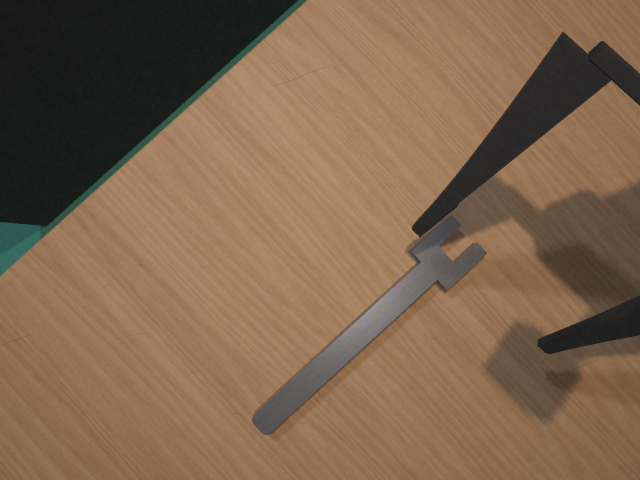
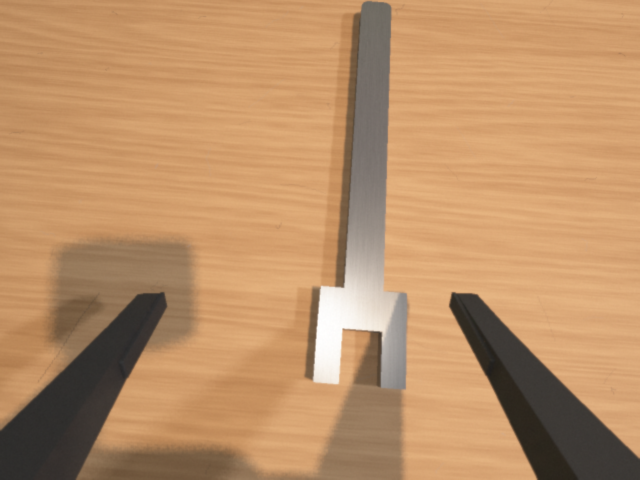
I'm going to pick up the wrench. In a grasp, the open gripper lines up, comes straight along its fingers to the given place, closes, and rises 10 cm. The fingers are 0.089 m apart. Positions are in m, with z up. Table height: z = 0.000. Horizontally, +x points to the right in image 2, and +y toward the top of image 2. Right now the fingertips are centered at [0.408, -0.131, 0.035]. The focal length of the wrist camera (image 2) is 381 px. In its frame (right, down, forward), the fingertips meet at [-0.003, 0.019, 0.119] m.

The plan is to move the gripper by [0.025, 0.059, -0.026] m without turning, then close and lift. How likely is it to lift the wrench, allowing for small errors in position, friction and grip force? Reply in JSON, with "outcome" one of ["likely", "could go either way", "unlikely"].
{"outcome": "could go either way"}

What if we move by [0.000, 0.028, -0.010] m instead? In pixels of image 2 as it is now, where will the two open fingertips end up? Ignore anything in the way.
[185, 226] and [432, 227]

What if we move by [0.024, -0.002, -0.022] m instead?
[254, 313] and [494, 313]

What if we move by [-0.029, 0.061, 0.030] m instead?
[51, 66] and [364, 71]

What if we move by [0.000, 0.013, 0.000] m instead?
[171, 259] and [445, 260]

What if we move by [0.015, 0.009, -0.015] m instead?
[226, 279] and [472, 280]

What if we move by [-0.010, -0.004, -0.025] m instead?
[162, 320] and [402, 319]
